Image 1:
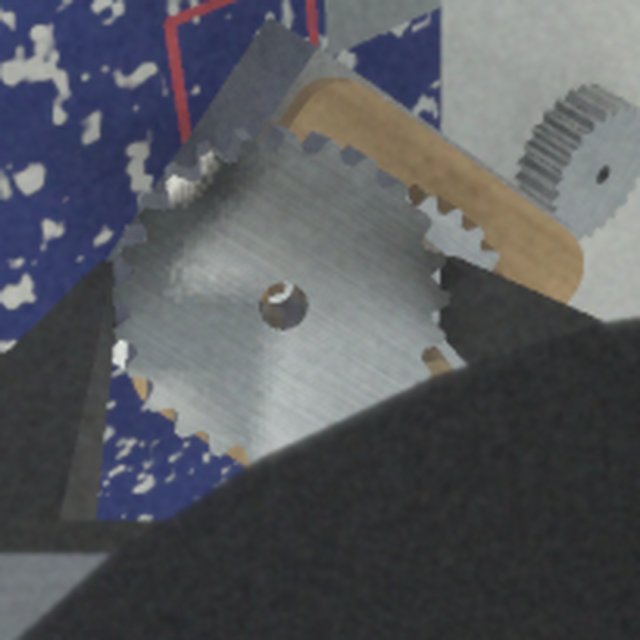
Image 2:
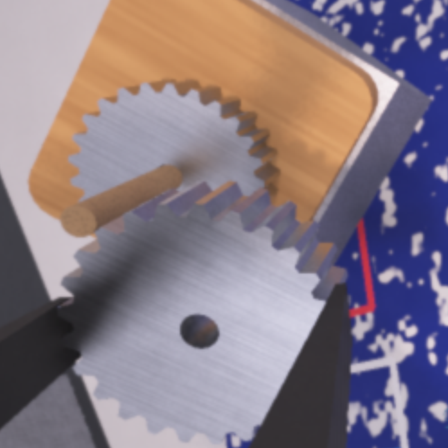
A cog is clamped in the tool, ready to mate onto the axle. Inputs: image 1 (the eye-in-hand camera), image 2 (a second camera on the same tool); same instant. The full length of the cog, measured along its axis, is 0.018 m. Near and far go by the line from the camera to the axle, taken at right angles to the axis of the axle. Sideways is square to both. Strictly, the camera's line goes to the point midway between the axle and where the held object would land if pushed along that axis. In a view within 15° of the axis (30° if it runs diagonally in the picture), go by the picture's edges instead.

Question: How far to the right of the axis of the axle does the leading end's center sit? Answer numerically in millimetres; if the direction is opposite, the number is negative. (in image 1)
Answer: -16.6
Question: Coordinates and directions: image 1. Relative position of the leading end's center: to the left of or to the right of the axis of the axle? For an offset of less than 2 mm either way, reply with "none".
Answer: Left
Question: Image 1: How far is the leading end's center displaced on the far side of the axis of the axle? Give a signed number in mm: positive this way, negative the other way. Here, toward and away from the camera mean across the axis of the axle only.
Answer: -29.5
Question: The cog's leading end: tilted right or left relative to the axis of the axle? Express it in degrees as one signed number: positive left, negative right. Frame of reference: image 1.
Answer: 1.8
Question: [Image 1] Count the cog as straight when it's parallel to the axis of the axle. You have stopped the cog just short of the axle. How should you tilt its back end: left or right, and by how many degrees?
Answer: Left, 1.8°
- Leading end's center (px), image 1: (271,281)
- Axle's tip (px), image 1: (436,379)
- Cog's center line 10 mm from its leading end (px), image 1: (278,295)
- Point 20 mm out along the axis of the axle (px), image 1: (463,419)
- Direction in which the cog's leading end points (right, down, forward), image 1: [0.00, -0.16, 0.99]
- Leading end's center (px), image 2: (231,294)
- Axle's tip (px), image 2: (78,221)
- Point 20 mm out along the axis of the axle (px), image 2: (14,252)
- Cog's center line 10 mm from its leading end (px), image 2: (214,314)
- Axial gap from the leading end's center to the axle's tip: 1.0 mm
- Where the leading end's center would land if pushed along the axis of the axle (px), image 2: (233,292)
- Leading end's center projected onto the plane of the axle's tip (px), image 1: (271,280)
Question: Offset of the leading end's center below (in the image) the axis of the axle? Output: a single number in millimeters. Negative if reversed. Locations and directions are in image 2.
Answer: 30.8
